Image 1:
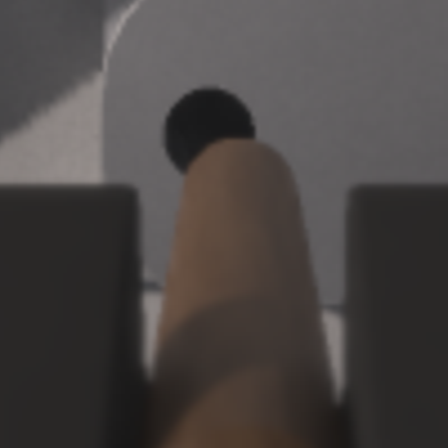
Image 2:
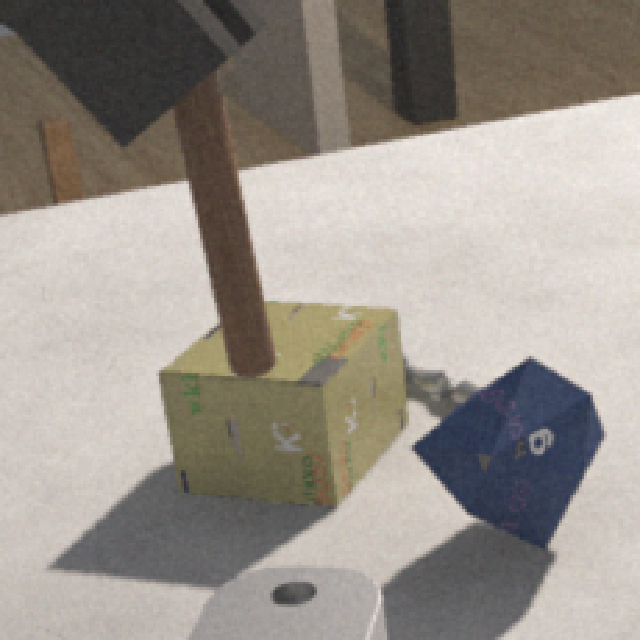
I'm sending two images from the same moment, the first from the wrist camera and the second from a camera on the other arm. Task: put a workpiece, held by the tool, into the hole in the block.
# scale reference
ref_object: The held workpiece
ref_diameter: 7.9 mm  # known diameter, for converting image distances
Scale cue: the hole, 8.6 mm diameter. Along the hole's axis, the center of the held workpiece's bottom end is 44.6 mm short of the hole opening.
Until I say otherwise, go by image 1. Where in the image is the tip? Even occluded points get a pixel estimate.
x=239, y=195
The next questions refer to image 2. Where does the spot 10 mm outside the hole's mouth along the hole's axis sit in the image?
x=286, y=544
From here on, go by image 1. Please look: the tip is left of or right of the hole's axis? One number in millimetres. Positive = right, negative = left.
3
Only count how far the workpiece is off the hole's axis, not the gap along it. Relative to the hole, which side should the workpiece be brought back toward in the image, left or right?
Left
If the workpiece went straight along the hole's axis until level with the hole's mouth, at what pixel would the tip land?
x=244, y=133
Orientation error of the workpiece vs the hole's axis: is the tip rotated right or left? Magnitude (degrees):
left, 1°
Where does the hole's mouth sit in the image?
x=209, y=134
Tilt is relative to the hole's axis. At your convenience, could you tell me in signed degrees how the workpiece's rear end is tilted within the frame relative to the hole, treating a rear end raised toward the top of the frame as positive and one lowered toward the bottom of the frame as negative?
-3°
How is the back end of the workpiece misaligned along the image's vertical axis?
Tilted down
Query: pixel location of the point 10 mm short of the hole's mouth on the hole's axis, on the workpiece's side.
x=205, y=145
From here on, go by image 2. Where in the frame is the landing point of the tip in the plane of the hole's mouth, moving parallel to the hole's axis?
x=289, y=603
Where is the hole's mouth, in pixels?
x=293, y=593
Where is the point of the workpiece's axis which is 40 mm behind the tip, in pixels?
x=203, y=130
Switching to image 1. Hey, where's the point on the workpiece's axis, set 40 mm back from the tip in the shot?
x=241, y=360
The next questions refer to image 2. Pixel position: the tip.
x=254, y=371
